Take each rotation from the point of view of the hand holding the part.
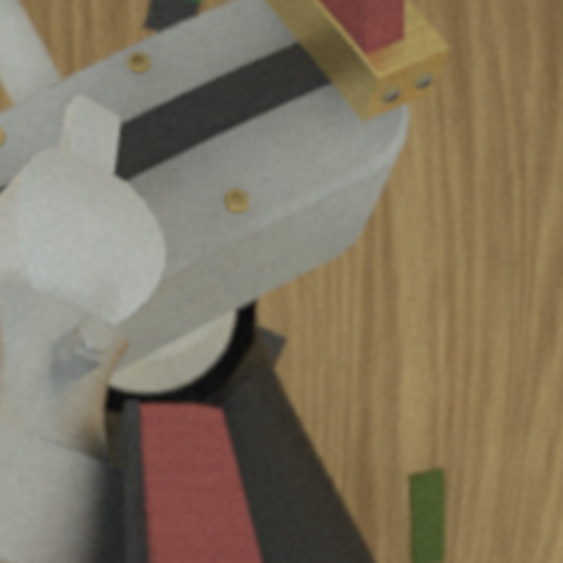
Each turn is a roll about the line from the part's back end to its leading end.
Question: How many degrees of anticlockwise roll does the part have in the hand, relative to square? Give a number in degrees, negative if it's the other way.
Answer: -30

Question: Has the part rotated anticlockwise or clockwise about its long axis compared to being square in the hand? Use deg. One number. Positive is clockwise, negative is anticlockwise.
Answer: 30

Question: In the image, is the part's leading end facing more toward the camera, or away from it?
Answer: away
